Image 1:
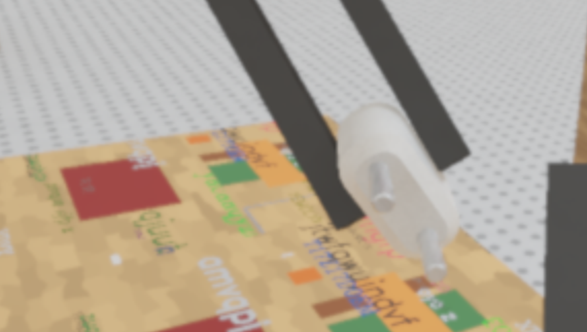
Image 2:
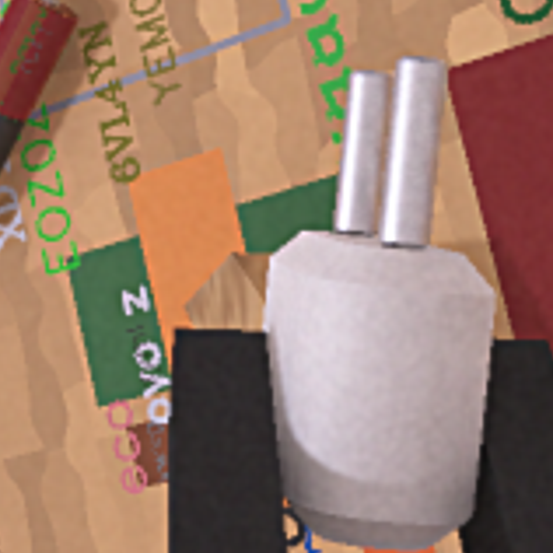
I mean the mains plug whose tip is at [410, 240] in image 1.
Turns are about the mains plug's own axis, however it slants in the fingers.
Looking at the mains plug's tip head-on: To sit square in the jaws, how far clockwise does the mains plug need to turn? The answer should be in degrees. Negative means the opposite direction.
+4
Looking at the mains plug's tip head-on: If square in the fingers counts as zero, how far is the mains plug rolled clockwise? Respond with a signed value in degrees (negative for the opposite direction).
-4
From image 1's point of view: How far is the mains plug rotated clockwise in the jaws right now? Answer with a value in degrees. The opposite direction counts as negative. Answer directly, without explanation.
-4
